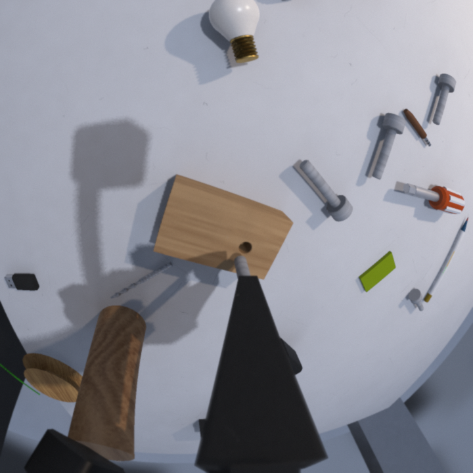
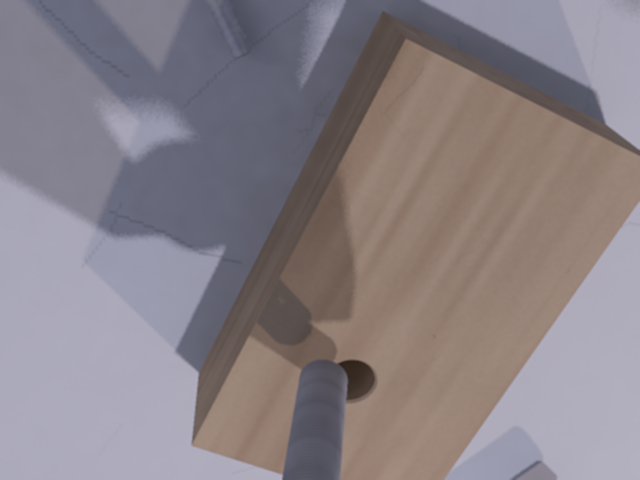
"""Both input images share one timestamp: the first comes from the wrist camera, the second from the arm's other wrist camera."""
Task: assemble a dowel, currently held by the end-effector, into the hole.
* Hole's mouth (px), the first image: [245, 248]
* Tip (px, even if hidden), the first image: [239, 259]
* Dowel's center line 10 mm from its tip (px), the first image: [242, 270]
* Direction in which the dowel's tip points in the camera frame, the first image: [-0.14, -0.57, 0.81]
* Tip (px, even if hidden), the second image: [323, 377]
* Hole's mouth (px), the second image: [350, 381]
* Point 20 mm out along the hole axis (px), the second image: [365, 461]
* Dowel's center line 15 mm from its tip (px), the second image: [316, 435]
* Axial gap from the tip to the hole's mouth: 5.0 mm
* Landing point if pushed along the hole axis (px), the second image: [321, 359]
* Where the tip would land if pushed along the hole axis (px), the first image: [238, 255]

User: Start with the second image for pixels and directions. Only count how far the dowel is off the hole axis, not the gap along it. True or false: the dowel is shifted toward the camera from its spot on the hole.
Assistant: True

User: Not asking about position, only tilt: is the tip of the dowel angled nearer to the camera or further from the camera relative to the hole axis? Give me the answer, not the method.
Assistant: Further

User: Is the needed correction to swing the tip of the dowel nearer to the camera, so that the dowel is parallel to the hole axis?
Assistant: Yes

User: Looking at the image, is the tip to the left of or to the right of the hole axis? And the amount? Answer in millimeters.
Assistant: Left, 4.4 mm

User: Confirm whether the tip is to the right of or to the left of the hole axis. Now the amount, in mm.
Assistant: Left, 4.4 mm

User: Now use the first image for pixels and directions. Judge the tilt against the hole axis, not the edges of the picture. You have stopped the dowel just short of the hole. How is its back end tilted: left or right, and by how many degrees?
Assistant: Left, 4°

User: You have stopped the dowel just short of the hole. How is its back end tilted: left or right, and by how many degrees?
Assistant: Left, 4°
